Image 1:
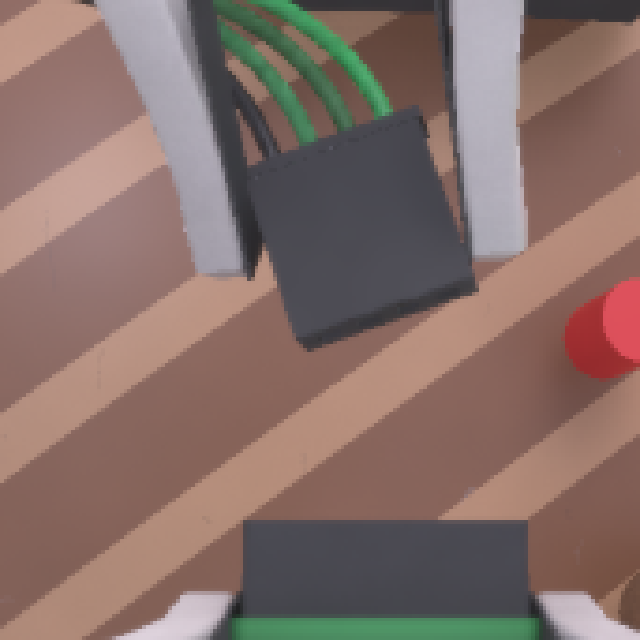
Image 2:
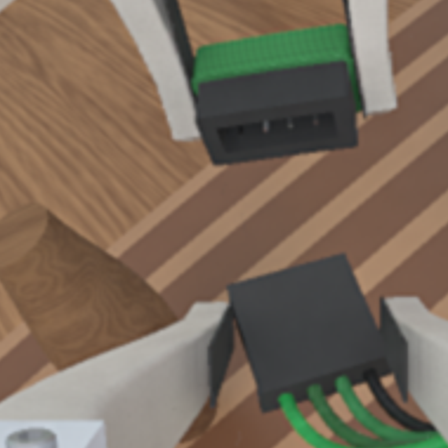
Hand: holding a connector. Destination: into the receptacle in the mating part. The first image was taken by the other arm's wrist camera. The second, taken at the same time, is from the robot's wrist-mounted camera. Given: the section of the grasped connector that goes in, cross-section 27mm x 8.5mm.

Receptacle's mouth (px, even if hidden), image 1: (385, 528)
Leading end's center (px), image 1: (388, 315)
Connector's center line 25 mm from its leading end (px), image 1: (338, 164)
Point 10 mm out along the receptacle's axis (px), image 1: (385, 453)
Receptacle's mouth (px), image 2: (277, 132)
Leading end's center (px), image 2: (286, 278)
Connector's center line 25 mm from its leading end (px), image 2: (322, 372)
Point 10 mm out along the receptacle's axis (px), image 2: (277, 165)
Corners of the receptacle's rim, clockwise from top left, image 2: (215, 128), (333, 111), (339, 137), (225, 153)
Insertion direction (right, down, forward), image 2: [-0.02, -0.85, 0.52]
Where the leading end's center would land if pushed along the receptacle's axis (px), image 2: (286, 166)
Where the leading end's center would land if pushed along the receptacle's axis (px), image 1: (389, 539)

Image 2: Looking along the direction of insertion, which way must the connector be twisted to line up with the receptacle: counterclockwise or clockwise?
counterclockwise

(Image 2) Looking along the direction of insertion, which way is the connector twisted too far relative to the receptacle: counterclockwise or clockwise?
clockwise

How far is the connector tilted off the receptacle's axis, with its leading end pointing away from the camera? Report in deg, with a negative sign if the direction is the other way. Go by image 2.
3

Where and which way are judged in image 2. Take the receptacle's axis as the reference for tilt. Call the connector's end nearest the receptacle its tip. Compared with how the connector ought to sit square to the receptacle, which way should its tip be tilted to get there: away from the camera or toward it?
Toward it

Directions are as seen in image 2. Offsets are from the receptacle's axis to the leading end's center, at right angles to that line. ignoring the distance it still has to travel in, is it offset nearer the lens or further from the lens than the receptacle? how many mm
further from the lens, 12.1 mm

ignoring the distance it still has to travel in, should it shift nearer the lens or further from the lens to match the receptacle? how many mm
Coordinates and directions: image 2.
nearer the lens, 12.1 mm

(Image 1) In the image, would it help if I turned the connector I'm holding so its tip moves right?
No

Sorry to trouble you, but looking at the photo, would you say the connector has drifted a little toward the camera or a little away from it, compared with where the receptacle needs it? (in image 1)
away
